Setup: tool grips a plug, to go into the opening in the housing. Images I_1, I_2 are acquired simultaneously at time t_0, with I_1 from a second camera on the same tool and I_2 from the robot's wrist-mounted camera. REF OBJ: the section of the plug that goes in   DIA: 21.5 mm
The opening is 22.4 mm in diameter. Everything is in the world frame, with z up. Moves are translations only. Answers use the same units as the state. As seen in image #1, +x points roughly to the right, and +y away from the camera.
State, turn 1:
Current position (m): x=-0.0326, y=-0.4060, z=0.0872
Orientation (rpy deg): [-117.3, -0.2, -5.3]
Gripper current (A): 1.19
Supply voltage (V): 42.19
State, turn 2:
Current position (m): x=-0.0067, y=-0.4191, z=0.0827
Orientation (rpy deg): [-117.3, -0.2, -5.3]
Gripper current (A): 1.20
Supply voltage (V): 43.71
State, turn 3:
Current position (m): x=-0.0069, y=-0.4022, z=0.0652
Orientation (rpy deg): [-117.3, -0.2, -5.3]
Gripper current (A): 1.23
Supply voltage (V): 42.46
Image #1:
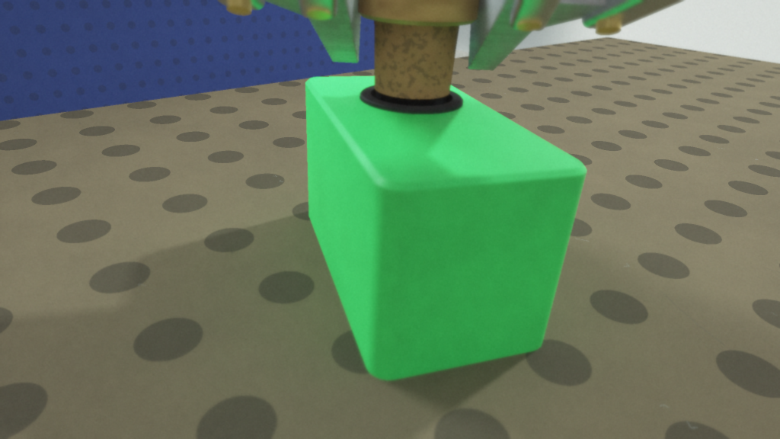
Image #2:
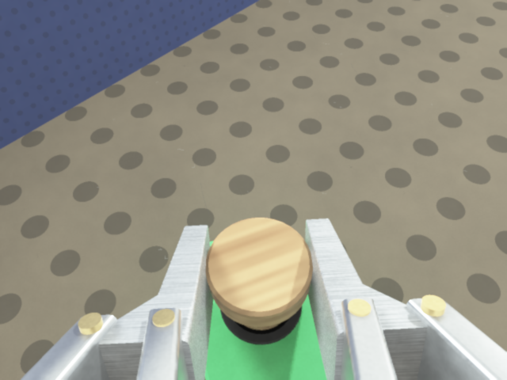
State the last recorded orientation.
[-117.3, -0.2, -5.3]

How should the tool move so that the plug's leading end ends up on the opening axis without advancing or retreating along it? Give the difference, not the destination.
x=0.0000, y=0.0001, z=0.0000

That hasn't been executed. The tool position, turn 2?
x=-0.0067, y=-0.4191, z=0.0827

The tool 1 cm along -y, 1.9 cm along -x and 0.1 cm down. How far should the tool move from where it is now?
x=-0.0190, y=-0.0100, z=-0.0010
